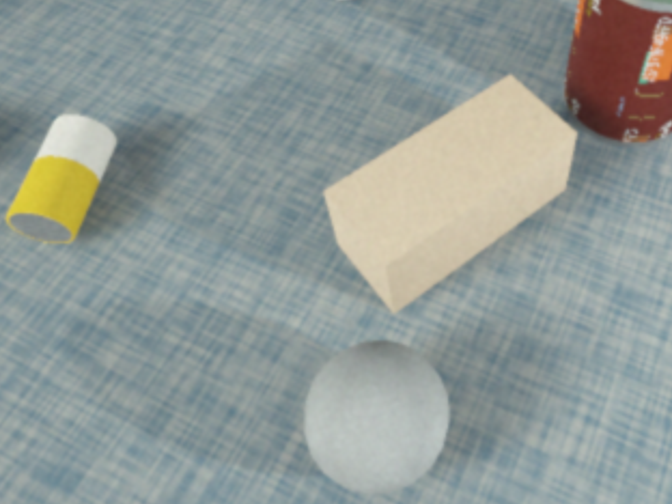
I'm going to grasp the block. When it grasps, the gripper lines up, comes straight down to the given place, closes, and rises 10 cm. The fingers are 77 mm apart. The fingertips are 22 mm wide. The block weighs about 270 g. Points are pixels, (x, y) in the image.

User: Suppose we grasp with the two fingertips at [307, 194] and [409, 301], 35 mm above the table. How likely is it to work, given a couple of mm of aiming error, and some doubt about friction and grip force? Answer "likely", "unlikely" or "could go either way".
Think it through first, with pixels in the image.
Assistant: Way in: clear.
The fingers overlap it by 16 mm from their tips.
Width at the pads: 49 mm
Once gripped, the pads press on it head-on.
Weight: about 270 g
Center of mass: [454, 190], 55 mm horizontally from the middle of where it's gripped
The pads can hold that.
Answer: likely
